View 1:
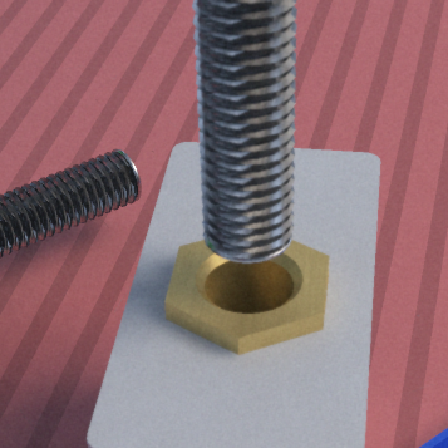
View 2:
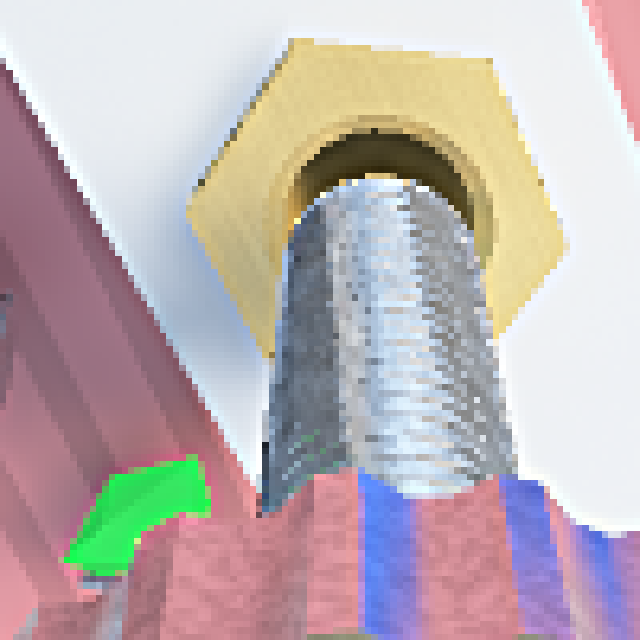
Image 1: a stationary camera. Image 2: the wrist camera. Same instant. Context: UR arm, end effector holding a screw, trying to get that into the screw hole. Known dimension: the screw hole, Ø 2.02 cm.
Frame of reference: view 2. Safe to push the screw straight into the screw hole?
Yes. It's lined up and straight, so push it straight in.
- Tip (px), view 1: [248, 237]
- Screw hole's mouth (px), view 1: [249, 278]
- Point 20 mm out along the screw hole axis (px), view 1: [248, 206]
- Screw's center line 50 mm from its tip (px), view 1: [245, 29]
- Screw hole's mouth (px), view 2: [380, 231]
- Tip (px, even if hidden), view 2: [381, 270]
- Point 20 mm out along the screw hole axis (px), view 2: [382, 301]
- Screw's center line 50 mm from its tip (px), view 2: [391, 510]
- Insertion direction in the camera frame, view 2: [-0.08, -0.54, 0.84]
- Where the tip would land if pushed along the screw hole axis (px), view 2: [380, 231]
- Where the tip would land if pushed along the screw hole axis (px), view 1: [249, 278]
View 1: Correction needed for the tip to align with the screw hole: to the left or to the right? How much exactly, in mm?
0 mm
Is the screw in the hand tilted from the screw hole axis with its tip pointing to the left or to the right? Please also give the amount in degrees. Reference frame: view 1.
0°
